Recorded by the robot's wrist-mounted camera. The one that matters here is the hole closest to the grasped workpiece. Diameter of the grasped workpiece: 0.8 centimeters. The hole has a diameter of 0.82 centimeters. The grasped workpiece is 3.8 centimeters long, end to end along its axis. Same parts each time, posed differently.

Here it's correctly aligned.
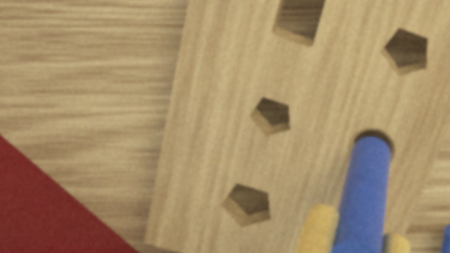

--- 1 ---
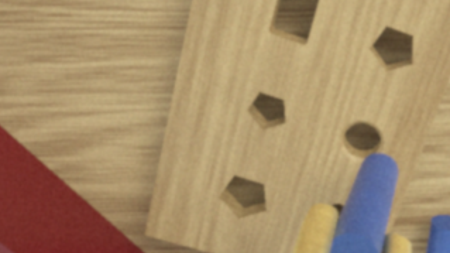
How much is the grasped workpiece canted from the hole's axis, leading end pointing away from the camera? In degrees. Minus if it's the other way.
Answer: 3

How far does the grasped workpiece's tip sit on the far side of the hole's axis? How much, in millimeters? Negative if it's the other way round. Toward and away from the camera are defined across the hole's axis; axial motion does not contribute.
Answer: 1.3
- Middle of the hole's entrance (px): (361, 141)
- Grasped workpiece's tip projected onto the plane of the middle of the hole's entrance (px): (381, 150)

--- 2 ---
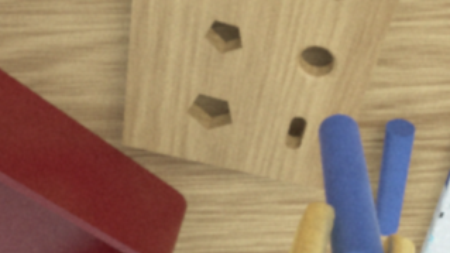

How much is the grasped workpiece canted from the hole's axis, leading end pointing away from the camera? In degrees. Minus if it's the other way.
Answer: 5

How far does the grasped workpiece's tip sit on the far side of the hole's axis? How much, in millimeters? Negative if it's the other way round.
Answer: -4.2
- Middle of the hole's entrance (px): (316, 63)
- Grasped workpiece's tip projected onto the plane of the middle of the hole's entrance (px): (343, 51)

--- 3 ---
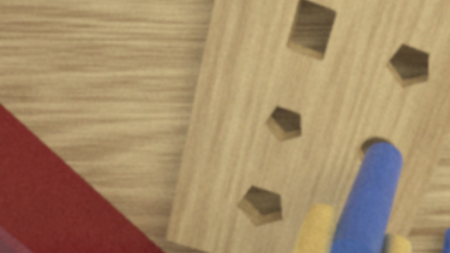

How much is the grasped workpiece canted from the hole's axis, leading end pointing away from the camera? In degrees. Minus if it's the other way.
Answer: 1

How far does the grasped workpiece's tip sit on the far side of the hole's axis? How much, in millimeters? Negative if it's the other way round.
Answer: -4.2
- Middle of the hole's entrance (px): (376, 155)
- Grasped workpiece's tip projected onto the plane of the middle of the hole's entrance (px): (387, 140)

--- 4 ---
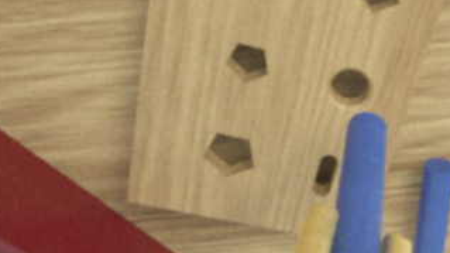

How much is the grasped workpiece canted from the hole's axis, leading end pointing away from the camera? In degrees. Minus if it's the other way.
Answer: -8

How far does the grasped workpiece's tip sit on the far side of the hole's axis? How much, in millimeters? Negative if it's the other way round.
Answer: 3.3
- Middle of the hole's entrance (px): (350, 89)
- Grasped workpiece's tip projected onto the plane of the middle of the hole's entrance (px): (364, 103)

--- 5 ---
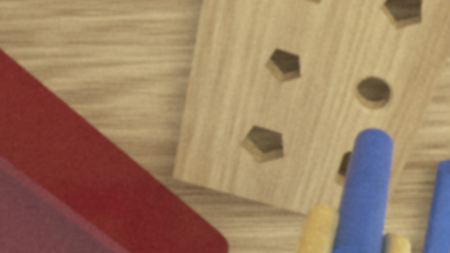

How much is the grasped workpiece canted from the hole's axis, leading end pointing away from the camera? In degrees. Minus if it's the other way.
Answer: 1

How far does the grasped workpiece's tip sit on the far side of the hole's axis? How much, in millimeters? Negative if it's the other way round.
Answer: -0.6
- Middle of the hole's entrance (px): (373, 95)
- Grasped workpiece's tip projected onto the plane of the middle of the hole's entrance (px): (378, 93)

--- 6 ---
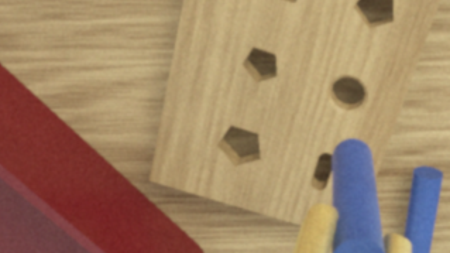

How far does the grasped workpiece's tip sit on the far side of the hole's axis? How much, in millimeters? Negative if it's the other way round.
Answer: 2.8
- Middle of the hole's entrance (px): (347, 94)
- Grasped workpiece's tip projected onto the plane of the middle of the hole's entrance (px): (361, 110)
